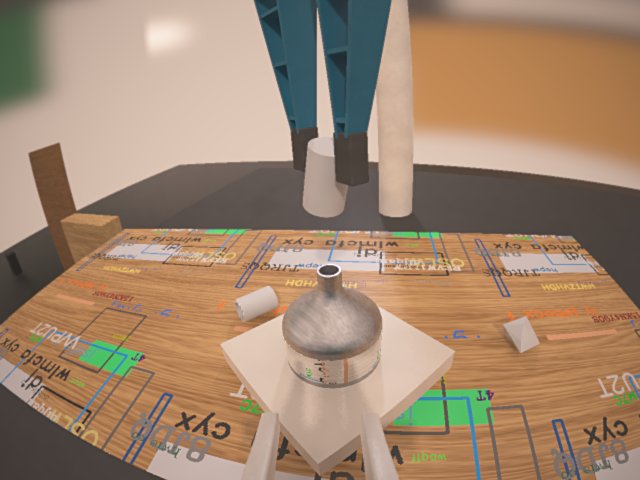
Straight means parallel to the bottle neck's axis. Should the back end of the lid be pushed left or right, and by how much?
Left, 9°

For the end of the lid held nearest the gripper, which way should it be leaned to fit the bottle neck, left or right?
left

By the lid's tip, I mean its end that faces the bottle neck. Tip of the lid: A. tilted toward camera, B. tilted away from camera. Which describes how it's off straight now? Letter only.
B

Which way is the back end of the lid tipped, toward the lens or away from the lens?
Toward the lens

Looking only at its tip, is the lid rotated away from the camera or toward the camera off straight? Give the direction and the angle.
Away from the camera, 16°
